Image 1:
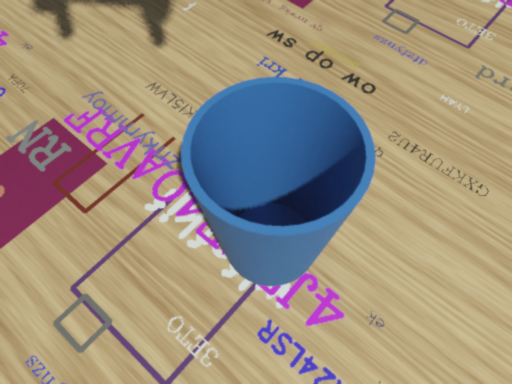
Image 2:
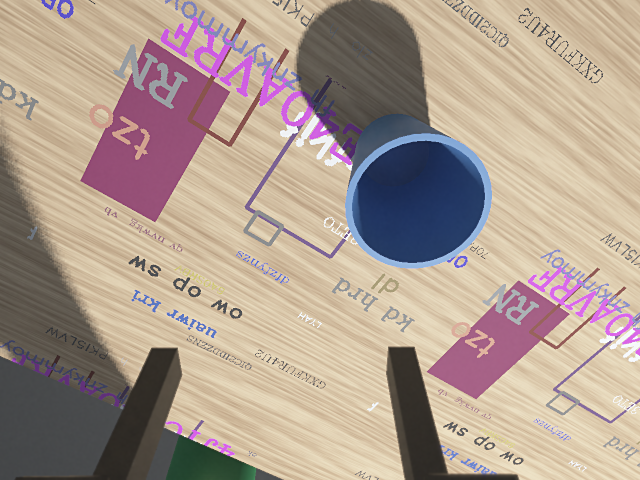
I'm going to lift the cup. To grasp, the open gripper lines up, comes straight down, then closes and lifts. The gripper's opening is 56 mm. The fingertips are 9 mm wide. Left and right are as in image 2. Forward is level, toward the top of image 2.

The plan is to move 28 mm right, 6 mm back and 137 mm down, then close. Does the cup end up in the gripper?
Yes

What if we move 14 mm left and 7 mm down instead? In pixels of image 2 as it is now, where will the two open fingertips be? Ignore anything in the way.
(137, 344) and (335, 343)

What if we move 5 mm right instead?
(199, 361) and (406, 360)

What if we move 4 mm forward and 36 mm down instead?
(205, 278) and (374, 277)

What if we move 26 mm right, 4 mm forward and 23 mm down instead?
(282, 301) and (463, 300)

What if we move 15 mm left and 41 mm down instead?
(166, 280) and (328, 279)

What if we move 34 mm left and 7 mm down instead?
(66, 345) and (265, 344)

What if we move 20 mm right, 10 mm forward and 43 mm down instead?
(267, 252) and (432, 251)

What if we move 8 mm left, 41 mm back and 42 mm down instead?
(199, 369) and (344, 368)
